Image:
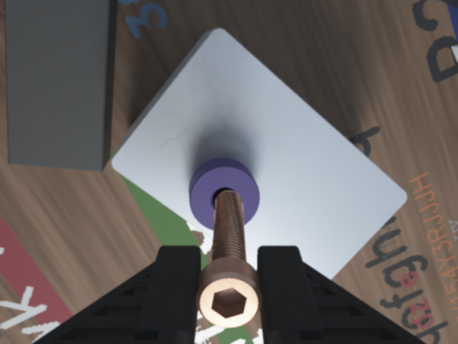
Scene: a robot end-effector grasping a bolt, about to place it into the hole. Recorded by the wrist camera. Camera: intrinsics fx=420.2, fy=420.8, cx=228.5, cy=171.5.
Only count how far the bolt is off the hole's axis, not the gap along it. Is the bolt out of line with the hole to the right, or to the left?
right
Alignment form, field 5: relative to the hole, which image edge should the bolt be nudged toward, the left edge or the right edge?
Left edge
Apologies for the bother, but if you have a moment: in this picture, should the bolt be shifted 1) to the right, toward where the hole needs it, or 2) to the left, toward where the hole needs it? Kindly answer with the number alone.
2
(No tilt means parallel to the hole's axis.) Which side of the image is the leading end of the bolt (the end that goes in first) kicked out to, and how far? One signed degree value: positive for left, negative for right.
-7°
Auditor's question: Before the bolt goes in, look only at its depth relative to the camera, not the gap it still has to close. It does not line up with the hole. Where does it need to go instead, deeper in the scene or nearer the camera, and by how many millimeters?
Deeper in the scene, 3.5 mm
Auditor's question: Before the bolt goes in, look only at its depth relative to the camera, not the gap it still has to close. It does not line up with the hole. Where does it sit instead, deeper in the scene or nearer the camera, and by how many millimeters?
Nearer the camera, 3.5 mm
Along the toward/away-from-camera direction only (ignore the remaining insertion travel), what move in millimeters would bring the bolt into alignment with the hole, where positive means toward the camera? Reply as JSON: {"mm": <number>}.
{"mm": -3.5}
